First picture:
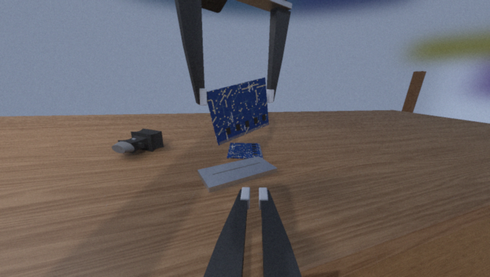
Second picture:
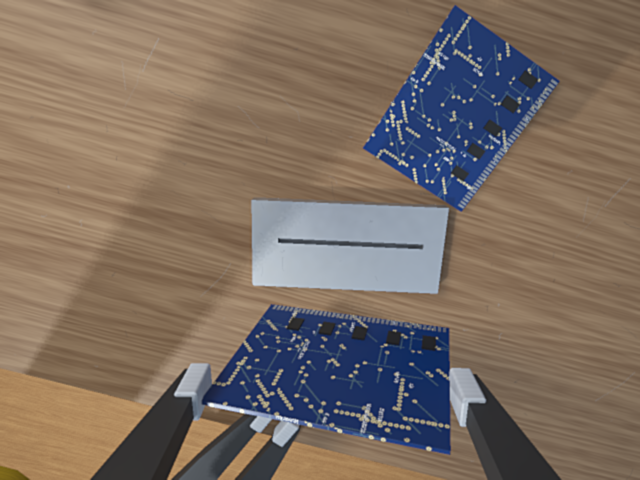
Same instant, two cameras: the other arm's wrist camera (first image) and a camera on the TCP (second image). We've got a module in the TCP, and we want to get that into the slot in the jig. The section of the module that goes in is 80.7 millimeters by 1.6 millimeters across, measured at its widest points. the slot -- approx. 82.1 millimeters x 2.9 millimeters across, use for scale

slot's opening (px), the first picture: (238, 167)
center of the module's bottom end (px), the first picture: (245, 134)
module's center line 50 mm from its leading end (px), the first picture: (239, 97)
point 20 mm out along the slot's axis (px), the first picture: (238, 155)
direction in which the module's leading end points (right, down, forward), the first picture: [0.12, 0.87, 0.47]
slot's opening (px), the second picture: (350, 243)
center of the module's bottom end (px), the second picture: (355, 316)
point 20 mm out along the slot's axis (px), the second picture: (351, 255)
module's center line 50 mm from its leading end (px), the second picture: (328, 391)
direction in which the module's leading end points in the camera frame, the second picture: [0.26, -0.36, 0.90]
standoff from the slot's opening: 57.4 mm
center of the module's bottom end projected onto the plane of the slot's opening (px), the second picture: (351, 269)
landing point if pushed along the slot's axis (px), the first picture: (244, 172)

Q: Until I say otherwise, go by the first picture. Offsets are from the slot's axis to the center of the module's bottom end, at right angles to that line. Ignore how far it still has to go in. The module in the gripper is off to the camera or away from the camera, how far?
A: To the camera, 12.7 mm.

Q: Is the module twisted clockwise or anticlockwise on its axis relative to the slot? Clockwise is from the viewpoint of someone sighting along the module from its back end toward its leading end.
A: anticlockwise

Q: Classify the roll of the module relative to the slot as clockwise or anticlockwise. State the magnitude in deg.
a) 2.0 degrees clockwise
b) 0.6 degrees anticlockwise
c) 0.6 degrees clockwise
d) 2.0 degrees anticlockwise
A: d

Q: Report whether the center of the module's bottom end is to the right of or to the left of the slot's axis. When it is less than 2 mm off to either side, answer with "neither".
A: right

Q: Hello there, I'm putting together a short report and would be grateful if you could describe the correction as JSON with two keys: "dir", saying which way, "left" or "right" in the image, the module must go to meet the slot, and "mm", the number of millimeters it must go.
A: {"dir": "left", "mm": 8.6}

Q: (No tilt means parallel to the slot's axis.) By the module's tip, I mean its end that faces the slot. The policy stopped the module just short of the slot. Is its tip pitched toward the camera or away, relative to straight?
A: Its tip is pitched away from the camera.

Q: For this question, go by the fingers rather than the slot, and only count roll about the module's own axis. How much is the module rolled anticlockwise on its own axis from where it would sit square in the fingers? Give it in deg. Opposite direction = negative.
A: 0.5
